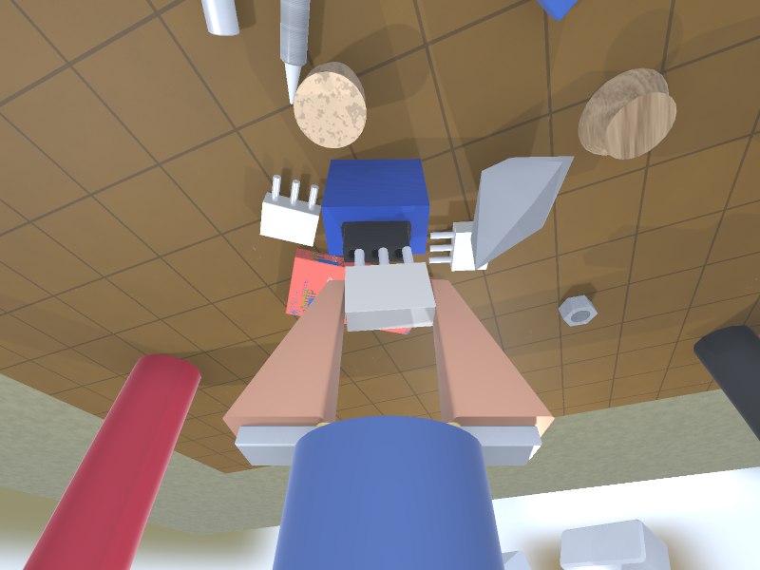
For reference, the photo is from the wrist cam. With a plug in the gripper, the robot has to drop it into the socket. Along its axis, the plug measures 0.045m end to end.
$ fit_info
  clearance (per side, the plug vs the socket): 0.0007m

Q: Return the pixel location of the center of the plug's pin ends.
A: x=383, y=251

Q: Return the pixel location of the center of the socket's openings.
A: x=376, y=254

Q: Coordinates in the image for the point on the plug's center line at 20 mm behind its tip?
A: x=386, y=278

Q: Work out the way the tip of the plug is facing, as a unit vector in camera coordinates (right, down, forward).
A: [-0.08, -0.71, 0.70]

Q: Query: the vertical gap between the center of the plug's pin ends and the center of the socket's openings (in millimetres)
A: 2

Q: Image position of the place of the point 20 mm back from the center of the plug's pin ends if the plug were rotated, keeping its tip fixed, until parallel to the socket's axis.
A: x=383, y=278

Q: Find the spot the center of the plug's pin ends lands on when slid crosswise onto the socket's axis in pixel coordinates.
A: x=376, y=257

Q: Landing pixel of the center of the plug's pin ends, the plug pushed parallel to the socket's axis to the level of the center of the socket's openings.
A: x=382, y=248

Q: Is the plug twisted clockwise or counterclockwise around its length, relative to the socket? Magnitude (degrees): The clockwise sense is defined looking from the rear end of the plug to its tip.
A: 0 deg

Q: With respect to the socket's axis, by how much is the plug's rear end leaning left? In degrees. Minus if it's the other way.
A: -3

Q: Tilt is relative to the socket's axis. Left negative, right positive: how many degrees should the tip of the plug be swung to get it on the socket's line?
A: 3°

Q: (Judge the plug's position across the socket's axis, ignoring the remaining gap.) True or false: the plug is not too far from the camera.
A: True

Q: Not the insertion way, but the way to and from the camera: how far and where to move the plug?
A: 4 mm farther from the camera
